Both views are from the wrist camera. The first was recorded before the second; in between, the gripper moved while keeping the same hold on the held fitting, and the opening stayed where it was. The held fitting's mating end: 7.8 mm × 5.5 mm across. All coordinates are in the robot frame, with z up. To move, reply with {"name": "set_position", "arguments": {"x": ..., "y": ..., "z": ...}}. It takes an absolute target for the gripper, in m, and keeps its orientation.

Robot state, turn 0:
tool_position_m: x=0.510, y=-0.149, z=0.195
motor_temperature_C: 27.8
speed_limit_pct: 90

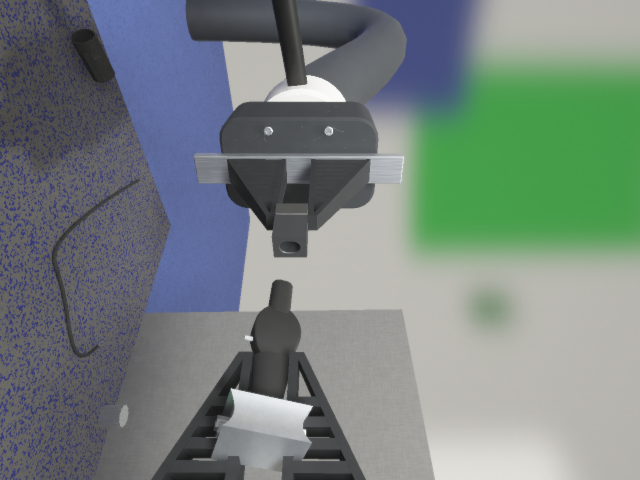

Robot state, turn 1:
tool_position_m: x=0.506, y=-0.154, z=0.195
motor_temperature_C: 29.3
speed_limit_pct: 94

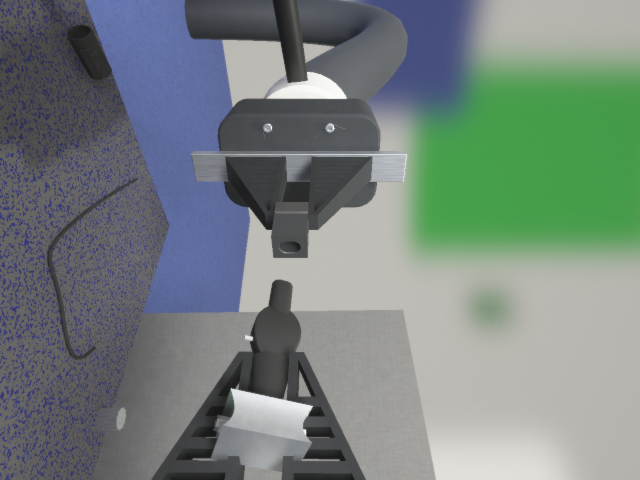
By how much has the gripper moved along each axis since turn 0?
x=-0.004, y=-0.005, z=0.000

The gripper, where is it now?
x=0.506, y=-0.154, z=0.195

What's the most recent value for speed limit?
94%
